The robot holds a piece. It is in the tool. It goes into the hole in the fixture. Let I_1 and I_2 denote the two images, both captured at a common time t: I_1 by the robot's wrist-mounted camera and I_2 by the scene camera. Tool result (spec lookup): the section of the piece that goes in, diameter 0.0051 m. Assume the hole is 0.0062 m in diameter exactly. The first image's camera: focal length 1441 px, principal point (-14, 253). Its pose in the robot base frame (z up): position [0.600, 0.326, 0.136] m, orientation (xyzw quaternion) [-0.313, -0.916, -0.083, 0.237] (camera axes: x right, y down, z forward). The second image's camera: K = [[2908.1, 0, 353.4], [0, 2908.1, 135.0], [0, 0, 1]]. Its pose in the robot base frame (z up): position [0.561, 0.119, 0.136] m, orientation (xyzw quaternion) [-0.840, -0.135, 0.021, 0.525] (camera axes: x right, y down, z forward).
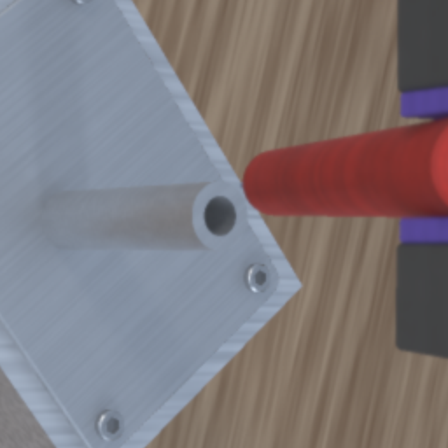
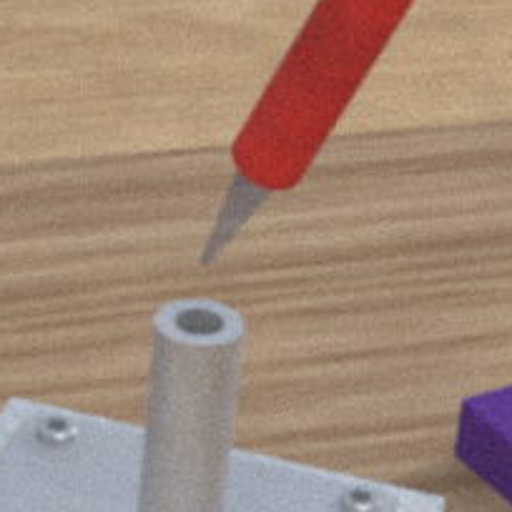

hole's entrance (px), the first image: (220, 216)
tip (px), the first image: (243, 185)
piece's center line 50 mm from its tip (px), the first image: (341, 177)
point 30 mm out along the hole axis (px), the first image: (360, 212)
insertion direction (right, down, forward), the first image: [-0.49, 0.00, 0.87]
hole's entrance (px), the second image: (199, 322)
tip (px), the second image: (204, 261)
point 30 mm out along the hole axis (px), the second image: (221, 95)
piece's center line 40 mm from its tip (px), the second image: (340, 41)
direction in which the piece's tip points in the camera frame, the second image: [-0.39, 0.61, 0.69]
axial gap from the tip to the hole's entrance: 12 mm
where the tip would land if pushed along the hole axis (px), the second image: (196, 351)
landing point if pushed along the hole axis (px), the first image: (192, 188)

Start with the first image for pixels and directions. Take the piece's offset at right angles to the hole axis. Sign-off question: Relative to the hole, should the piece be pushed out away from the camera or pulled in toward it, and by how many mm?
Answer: Out away from the camera, 5 mm

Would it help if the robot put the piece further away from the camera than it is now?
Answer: Yes

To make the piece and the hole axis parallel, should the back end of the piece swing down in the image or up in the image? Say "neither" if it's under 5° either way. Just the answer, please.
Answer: neither

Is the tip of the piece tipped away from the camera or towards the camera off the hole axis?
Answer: away

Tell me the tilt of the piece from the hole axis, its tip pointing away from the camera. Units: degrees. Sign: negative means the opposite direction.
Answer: 27

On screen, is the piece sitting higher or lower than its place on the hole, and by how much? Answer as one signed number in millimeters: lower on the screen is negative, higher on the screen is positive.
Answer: +4 mm

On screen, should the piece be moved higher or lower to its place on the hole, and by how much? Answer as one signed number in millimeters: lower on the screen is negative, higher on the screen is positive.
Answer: -4 mm

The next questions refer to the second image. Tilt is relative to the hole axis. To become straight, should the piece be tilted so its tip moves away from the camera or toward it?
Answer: It should be tilted so its tip moves toward the camera.

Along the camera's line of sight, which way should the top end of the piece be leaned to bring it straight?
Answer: Away from the camera

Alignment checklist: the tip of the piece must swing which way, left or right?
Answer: right

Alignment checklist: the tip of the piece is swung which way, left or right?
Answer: left
